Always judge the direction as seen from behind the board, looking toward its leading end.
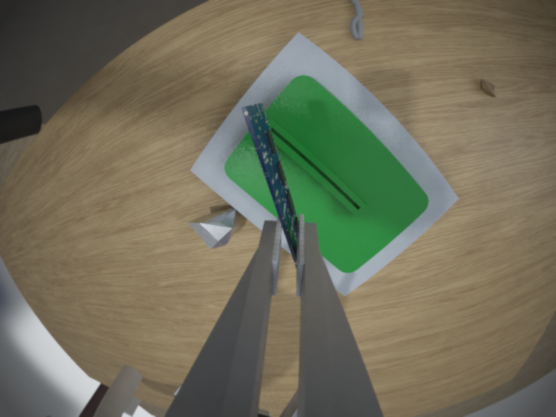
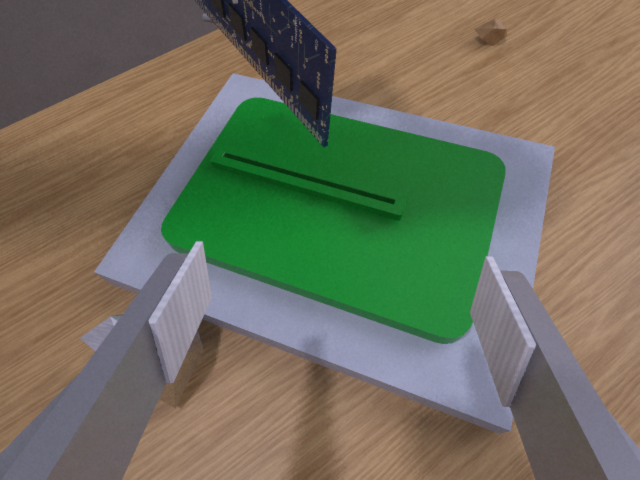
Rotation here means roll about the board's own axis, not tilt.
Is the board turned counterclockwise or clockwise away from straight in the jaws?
counterclockwise
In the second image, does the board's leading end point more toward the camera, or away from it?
away
